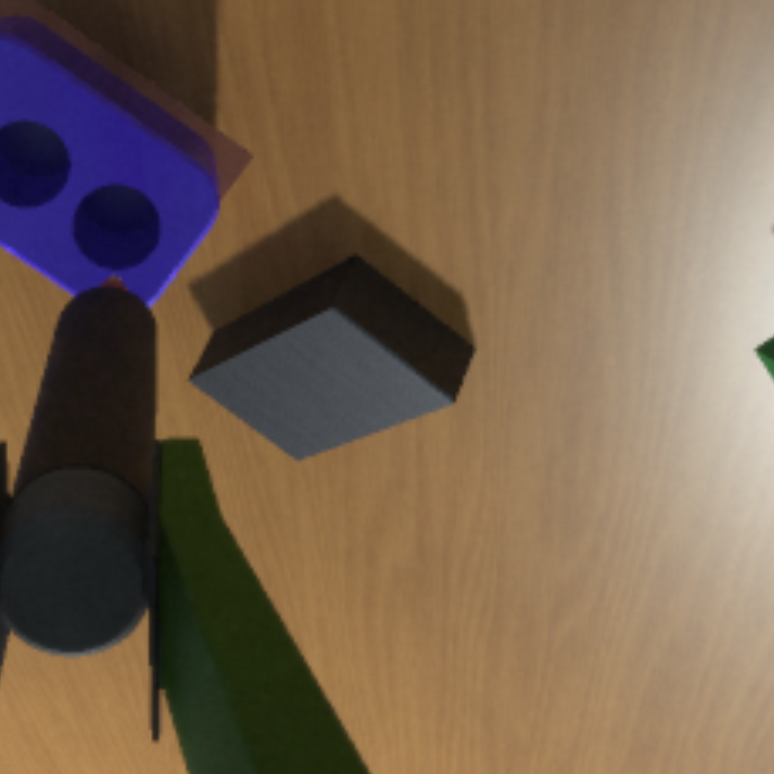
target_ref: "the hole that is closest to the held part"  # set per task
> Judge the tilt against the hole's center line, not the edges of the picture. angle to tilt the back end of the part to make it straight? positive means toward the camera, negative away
-2.6°

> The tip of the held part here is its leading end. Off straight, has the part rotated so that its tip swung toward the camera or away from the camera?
Away from the camera

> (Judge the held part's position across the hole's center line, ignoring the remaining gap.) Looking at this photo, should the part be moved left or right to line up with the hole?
It should be moved left.

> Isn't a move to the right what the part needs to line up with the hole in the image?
No

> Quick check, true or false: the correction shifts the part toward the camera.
True

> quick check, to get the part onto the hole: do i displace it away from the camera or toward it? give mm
toward the camera, 6.0 mm

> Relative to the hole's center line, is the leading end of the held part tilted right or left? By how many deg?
Left, 0.1°

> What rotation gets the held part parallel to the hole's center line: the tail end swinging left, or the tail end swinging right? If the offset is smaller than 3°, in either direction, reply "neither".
neither

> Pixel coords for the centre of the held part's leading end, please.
[114, 279]

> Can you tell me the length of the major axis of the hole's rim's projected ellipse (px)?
89 px

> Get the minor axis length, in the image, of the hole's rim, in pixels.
85 px

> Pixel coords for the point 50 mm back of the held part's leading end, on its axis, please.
[102, 365]

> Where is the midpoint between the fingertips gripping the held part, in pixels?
[83, 523]

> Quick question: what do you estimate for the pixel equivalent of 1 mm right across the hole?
5.5

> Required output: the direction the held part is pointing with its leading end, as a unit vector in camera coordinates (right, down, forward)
[-0.03, -0.20, 0.98]

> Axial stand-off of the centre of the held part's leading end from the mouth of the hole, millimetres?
Hard to tell when looking along the axis: probably 2 to 30 mm. A side view would help.

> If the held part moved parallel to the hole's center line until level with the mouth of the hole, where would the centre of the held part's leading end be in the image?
[117, 259]
